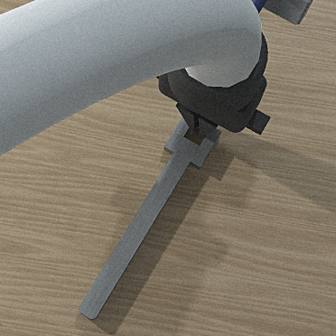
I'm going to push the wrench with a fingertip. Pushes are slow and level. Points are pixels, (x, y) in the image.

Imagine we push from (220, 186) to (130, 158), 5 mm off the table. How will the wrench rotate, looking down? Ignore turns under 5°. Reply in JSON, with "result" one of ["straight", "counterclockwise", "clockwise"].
{"result": "counterclockwise"}

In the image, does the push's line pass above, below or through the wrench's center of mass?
Above it

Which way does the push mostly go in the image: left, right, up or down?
left
